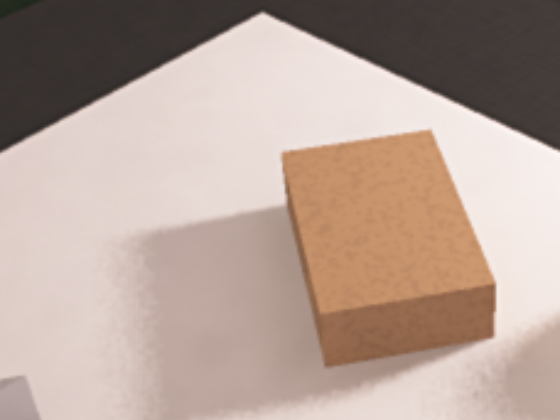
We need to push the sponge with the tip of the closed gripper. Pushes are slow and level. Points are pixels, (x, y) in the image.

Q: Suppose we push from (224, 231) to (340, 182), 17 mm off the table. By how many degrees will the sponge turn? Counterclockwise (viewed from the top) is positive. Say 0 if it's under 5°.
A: -22
